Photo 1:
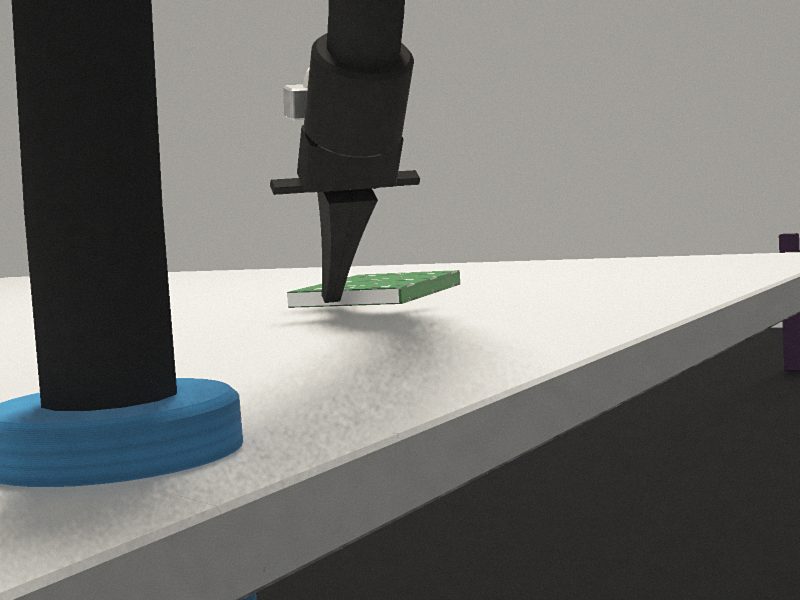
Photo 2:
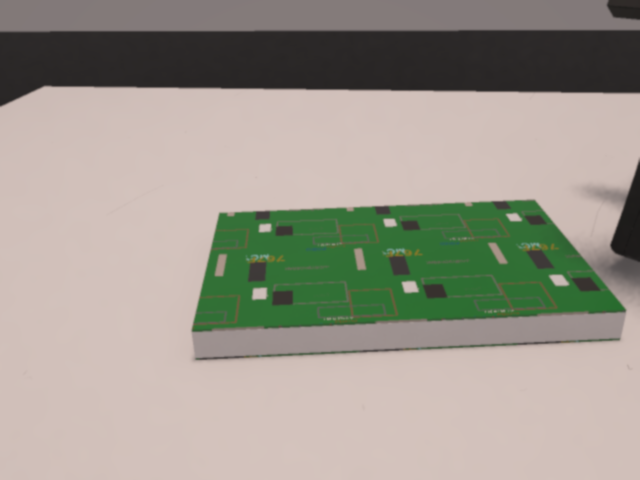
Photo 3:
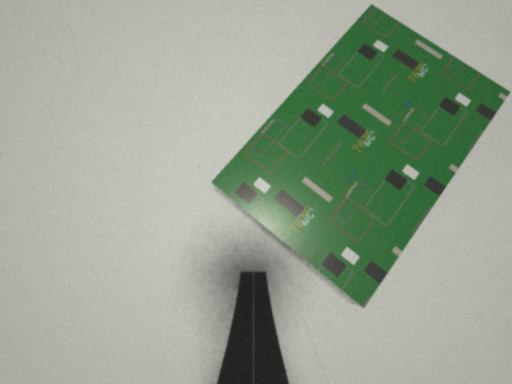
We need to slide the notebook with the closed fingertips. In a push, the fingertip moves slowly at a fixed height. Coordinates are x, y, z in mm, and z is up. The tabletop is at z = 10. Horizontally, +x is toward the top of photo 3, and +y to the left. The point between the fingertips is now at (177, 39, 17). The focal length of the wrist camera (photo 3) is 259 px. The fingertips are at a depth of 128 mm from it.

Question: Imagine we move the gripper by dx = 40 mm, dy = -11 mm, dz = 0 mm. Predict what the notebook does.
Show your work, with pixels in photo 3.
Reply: The push goes from (253, 276) to (274, 195).
In photo 3, it goes mostly up.
The center of mass is at (363, 139).
The push's line passes left of the center of mass.
Pushing up, left of the center of mass, turns it clockwise.
Answer: It slides, and turns clockwise by about 5° (seen from above).

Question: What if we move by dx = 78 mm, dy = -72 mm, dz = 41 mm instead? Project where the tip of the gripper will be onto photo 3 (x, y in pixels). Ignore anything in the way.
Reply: (430, 85)
